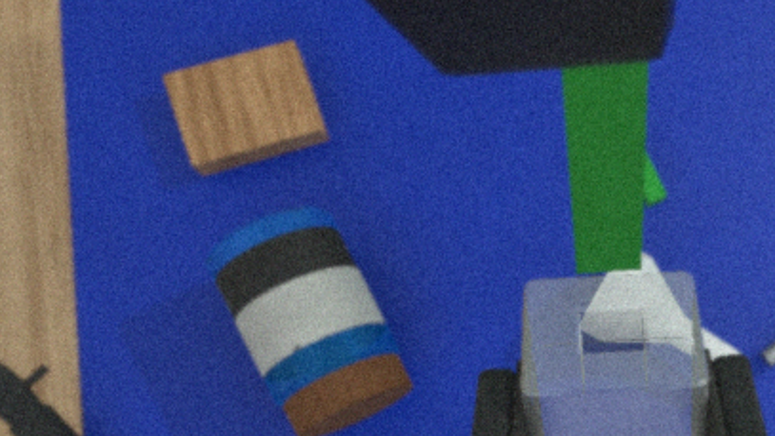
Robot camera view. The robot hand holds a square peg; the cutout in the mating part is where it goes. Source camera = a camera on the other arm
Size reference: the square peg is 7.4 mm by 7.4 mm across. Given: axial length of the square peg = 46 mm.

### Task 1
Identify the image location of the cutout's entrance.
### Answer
(611, 328)

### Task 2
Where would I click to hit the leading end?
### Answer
(606, 244)

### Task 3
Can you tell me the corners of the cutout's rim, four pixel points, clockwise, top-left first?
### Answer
(578, 309), (642, 306), (646, 347), (580, 351)

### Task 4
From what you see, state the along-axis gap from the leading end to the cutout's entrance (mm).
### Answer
12.6 mm

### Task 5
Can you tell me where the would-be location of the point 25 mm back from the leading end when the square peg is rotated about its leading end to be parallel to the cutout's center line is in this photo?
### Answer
(593, 33)

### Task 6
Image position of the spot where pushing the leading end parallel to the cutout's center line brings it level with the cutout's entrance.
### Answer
(611, 328)

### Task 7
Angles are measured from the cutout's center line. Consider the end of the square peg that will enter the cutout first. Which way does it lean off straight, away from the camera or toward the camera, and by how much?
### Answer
Away from the camera, 22°

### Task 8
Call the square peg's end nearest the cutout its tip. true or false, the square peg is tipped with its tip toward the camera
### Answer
false

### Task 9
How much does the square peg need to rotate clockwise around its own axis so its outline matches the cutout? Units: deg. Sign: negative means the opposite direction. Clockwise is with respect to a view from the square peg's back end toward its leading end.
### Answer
1

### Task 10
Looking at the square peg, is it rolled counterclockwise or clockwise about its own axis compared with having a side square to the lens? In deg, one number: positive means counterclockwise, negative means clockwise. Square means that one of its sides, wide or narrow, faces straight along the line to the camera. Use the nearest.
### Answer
3

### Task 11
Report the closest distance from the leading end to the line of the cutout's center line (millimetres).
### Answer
0.0 mm
